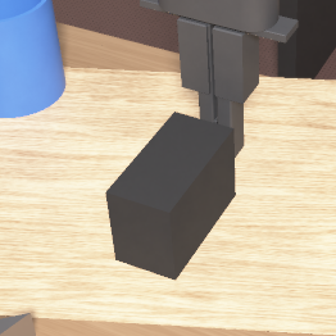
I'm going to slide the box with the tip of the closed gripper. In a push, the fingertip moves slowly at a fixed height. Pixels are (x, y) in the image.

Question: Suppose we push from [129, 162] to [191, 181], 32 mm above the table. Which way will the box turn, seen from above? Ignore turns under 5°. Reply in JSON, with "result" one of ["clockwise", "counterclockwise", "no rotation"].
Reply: {"result": "clockwise"}
